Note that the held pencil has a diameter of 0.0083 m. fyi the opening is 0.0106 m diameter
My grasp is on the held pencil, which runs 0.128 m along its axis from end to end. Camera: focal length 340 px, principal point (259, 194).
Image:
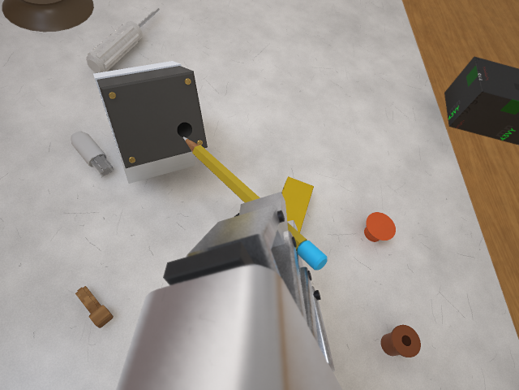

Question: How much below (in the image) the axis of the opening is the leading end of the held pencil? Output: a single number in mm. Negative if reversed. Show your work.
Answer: Leading end at (183, 137), opening at (184, 129)
Gap along the axis ≈ 10.9 mm
Pushed straight in, it lands at (179, 133)
Its miss has a component of 2.5 px toward the bottom of the picture
Scale that way ≈ 1.43 px/mm
Offset = 2.5 / 1.43 = 1.7 mm
=> +1.7

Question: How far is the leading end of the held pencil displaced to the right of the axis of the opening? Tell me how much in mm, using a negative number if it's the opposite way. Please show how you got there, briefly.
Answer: Leading end at (183, 137), opening at (184, 129)
Gap along the axis ≈ 10.9 mm
Pushed straight in, it lands at (179, 133)
Its miss has a component of 5.6 px to the left
Scale that way ≈ 1.45 px/mm
Offset = 5.6 / 1.45 = 3.9 mm
=> -3.9

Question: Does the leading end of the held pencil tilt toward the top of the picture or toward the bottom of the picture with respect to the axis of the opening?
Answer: up

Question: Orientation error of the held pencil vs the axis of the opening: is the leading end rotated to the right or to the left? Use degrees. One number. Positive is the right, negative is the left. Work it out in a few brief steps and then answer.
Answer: Leading end at (183, 137)
50 mm back along its center line: (225, 175)
If it were straight, that would be at (206, 161)
The difference has a component of 18.7 px to the right
At about 1.73 px/mm, that's 18.7 / 1.73 = 10.8 mm
Its back end leans asin(10.8 / 50) = 12° that way, so its leading end points to the left
=> -12
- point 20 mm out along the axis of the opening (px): (192, 137)
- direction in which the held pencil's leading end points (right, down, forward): [-0.61, -0.54, 0.59]
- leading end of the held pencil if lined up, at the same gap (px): (189, 134)
